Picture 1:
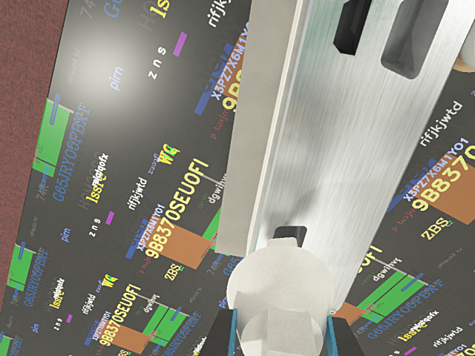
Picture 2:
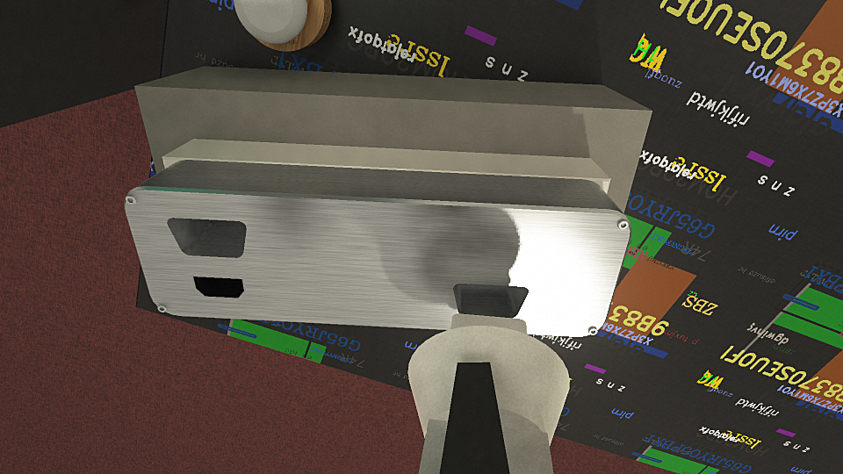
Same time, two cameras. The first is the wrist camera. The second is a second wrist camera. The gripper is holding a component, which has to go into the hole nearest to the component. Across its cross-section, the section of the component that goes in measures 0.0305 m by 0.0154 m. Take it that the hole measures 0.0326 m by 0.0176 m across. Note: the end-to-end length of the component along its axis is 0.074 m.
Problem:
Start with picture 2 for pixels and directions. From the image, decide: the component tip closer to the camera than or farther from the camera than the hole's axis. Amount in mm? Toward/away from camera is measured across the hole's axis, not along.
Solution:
5.0 mm farther

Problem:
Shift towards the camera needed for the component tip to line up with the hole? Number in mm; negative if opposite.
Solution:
5.0

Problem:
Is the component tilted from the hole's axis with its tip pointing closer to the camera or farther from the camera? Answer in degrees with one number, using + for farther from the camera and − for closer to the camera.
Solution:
2

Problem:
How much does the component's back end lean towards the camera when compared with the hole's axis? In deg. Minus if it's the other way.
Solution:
2

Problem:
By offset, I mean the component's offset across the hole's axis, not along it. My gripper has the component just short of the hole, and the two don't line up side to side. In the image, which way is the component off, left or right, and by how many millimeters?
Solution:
Left, 2.6 mm

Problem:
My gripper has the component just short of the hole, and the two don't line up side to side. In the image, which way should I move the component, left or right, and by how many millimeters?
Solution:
Right, 2.6 mm
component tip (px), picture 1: (277, 257)
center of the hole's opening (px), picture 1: (286, 245)
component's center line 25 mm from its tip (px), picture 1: (279, 290)
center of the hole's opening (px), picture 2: (489, 301)
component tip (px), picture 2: (487, 330)
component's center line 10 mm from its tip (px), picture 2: (487, 346)
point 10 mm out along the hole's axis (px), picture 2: (491, 315)
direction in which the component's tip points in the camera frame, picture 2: [0.14, -0.46, 0.88]
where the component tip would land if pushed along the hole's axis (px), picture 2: (484, 311)
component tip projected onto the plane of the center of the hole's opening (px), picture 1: (277, 242)

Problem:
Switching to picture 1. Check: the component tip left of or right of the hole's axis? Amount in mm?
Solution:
5.0 mm left

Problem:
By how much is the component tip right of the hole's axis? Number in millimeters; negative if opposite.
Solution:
-5.0
